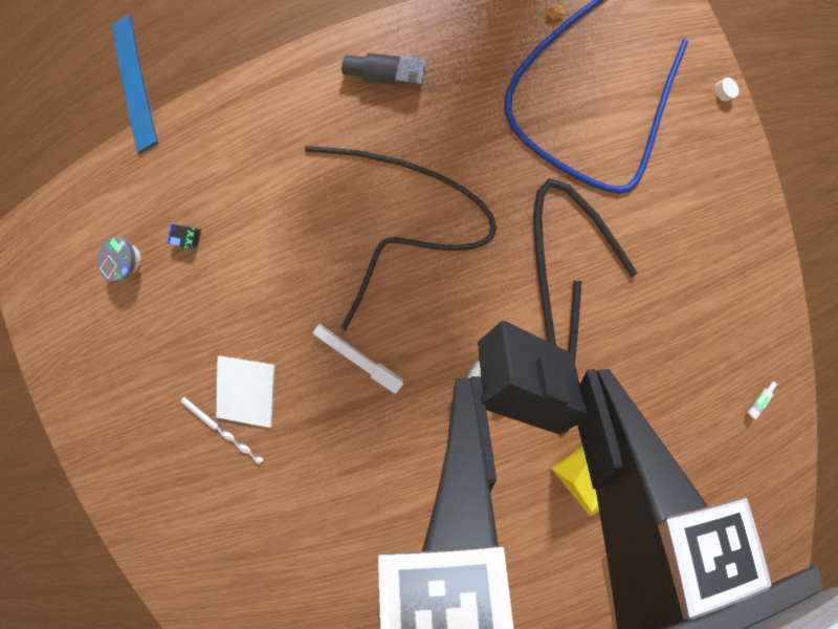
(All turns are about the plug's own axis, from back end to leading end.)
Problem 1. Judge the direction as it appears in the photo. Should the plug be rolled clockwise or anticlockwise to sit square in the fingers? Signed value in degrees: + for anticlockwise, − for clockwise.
32

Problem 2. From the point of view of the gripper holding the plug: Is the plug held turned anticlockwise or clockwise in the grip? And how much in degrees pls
clockwise, 32°

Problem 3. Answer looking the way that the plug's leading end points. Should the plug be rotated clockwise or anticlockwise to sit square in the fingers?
anticlockwise

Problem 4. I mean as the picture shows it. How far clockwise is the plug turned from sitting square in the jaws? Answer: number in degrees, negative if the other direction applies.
32
